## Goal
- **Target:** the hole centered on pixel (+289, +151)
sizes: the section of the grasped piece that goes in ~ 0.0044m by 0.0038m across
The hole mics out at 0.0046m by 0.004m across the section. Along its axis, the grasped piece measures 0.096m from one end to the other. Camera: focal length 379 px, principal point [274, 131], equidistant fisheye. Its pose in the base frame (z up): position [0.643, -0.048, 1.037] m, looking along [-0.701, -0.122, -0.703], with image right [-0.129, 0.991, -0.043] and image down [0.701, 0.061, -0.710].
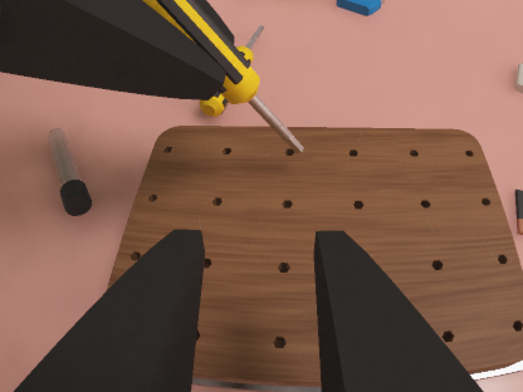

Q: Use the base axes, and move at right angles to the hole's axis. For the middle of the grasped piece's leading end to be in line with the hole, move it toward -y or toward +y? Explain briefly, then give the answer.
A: Move to the right ≈ -4.5 mm, along [-0.10, 1.00, 0.00]
Move further from the camera ≈ 9.4 mm, along [-1.00, -0.10, 0.00]
y: -4.5 × 1.0 + 9.4 × -0.1 = -5.4 mm
=> -y
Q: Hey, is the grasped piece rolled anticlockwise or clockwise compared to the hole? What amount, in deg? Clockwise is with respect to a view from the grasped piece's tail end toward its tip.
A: Can't tell exactly from this view: somewhere between 20 deg clockwise and 21 deg anticlockwise. I'd look again from closer, or from another side.
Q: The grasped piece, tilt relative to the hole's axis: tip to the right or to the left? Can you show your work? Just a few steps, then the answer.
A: Tip at [299, 150]
50 mm back along its center line: [224, 68]
If it were straight, that would be at [300, 48]
The difference has a component of 76.9 px to the left
At about 2.94 px/mm, that's 76.9 / 2.94 = 26.2 mm
Its tail end leans asin(26.2 / 50) = 32° that way, so its tip points to the right
=> right
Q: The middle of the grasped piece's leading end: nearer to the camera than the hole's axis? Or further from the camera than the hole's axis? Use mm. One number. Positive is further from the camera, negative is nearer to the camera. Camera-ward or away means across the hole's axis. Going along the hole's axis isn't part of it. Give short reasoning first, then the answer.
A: Tip at [299, 150], hole at [289, 151]
Gap along the axis ≈ 11.5 mm
Pushed straight in, it lands at [299, 167]
Its miss has a component of 15.7 px nearer to the camera
Scale that way ≈ 1.67 px/mm
Offset = 15.7 / 1.67 = 9.4 mm
=> -9.4
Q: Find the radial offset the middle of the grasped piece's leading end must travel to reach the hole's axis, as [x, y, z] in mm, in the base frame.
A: [-8.9, -5.4, 0.0]
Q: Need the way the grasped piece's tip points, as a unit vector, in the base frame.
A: [-0.06, 0.52, -0.85]
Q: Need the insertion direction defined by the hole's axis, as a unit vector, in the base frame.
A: [0.00, 0.00, -1.00]
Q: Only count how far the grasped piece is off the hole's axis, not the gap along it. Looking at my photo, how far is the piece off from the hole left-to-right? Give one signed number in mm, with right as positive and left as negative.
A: +4.5 mm
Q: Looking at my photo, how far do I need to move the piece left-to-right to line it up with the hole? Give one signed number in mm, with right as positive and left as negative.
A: -4.5 mm
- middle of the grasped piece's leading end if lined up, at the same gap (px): [289, 134]
